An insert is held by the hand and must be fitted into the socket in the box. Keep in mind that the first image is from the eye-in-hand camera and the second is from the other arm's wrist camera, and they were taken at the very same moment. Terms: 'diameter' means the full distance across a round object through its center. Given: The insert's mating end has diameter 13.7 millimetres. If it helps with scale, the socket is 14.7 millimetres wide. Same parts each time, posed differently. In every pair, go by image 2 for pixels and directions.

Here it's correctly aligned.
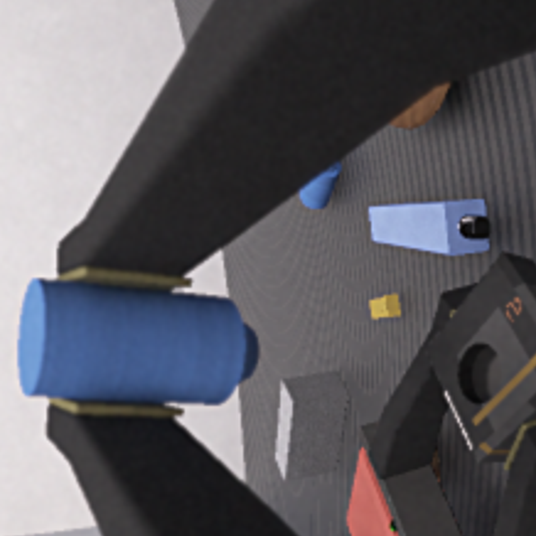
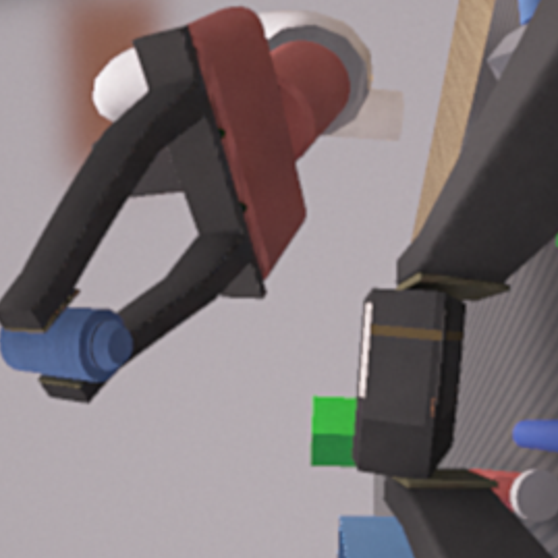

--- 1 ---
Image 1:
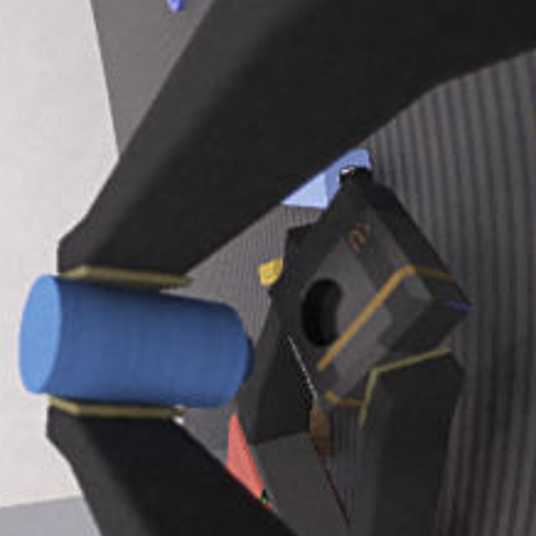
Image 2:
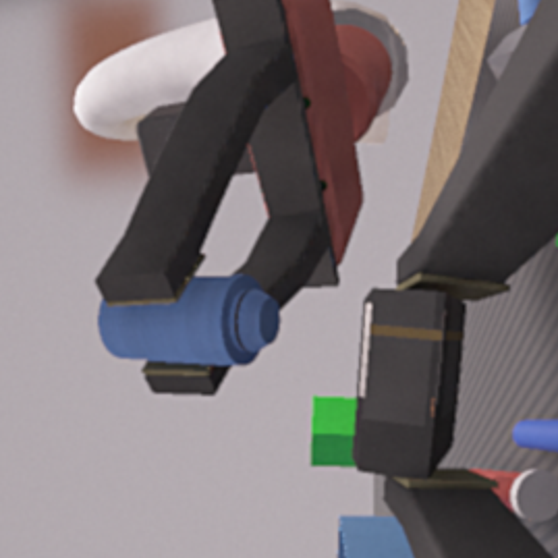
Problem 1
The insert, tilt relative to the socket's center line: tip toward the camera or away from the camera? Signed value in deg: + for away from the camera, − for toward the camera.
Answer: -2
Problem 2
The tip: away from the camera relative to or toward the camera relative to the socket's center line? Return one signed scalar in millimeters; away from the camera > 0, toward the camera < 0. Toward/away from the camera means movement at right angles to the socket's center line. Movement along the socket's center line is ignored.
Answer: -7.2
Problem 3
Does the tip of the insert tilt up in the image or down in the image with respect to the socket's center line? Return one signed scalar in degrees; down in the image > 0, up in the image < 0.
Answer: -2
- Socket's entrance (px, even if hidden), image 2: [374, 369]

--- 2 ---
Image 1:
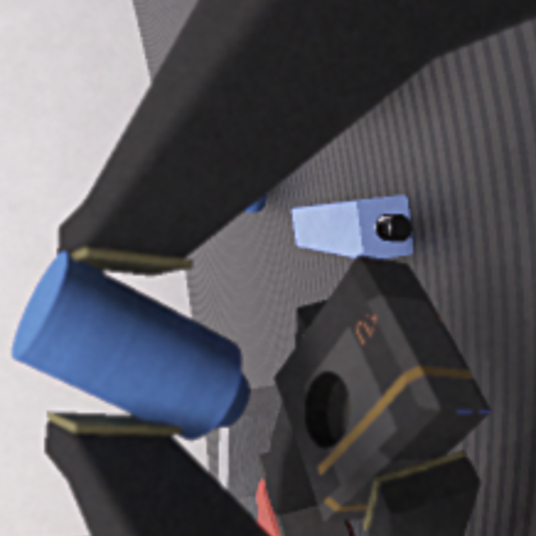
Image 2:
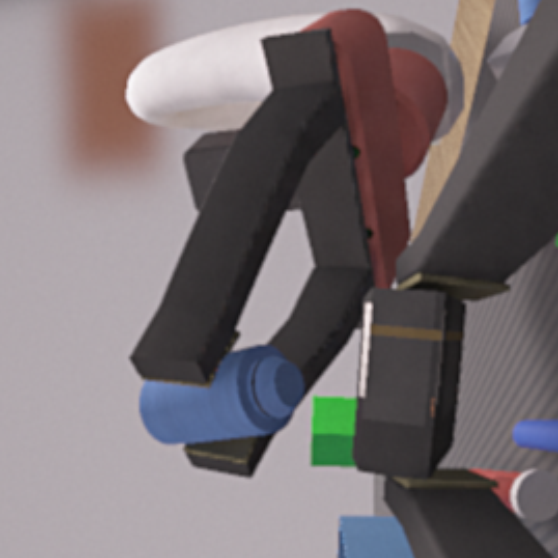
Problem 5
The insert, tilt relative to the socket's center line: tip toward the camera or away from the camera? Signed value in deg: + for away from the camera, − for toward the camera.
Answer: -16
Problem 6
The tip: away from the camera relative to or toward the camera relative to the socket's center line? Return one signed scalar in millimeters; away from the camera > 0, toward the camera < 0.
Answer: -4.6
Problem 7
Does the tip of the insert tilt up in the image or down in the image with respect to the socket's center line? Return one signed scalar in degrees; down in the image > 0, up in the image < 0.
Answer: -14
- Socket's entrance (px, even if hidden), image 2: [374, 369]

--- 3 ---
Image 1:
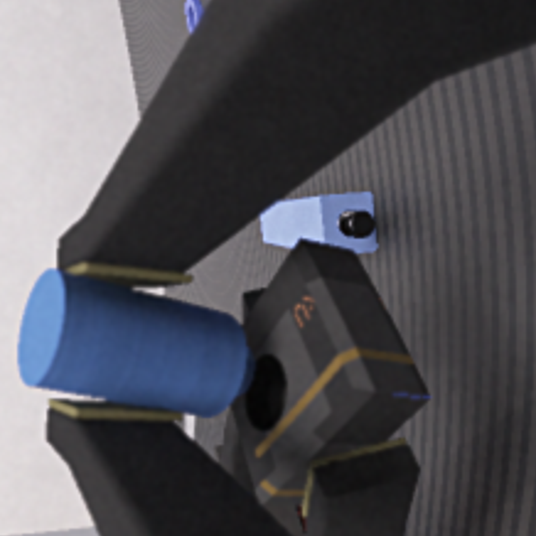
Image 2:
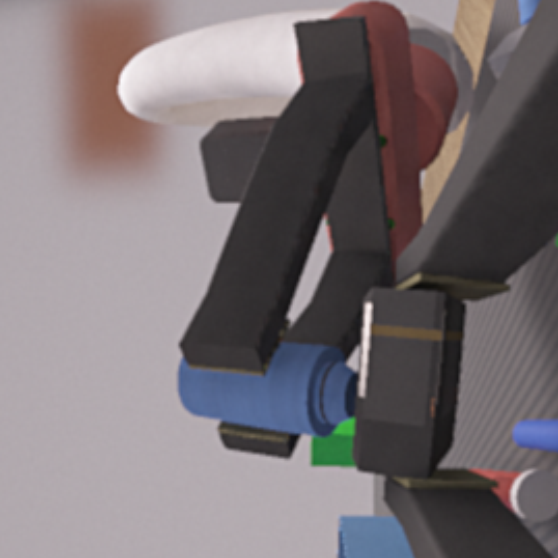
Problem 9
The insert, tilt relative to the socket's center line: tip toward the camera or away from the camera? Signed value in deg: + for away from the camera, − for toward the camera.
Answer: -7
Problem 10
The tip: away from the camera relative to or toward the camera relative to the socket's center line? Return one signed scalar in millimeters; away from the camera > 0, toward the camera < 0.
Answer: -0.5
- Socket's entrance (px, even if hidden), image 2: [374, 369]
